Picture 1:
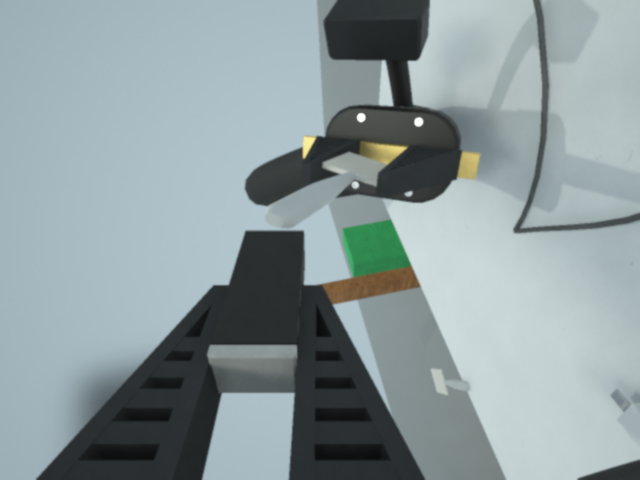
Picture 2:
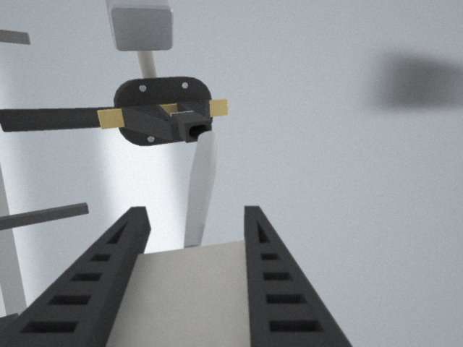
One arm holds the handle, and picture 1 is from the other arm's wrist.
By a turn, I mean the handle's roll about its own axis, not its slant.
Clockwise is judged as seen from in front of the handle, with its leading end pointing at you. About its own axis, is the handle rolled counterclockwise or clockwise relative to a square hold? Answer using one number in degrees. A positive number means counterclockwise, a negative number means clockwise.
-10.8
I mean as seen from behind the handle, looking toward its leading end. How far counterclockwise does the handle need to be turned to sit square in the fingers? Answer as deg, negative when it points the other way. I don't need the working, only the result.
-10.8
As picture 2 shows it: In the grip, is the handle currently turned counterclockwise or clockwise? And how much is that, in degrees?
Counterclockwise, 10.8°
